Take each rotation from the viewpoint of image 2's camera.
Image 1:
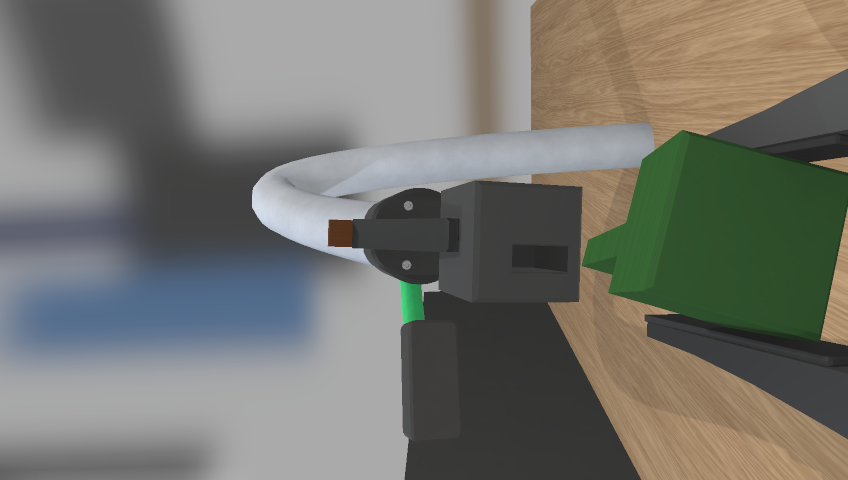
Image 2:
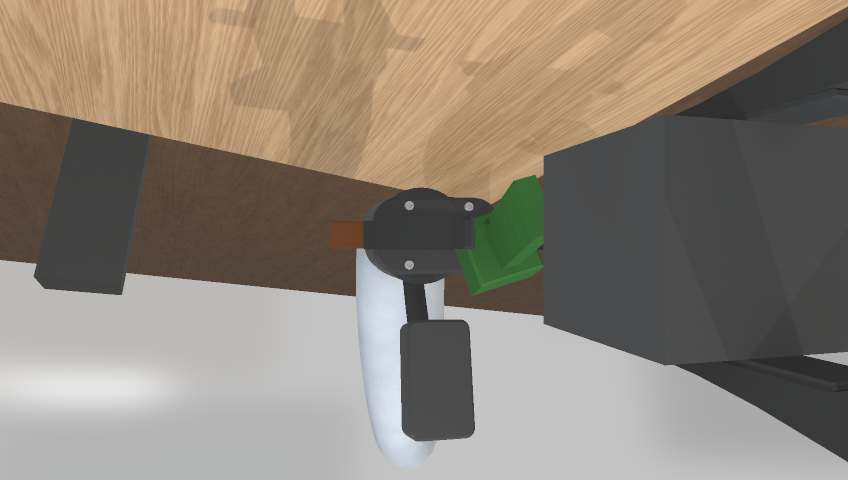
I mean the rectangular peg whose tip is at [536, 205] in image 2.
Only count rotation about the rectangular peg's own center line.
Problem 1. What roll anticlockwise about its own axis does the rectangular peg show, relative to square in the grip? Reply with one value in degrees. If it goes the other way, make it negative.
15
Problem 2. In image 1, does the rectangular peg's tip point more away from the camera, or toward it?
Away
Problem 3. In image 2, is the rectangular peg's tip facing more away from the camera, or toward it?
Toward
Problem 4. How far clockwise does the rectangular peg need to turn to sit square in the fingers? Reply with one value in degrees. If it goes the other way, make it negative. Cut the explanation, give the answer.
15
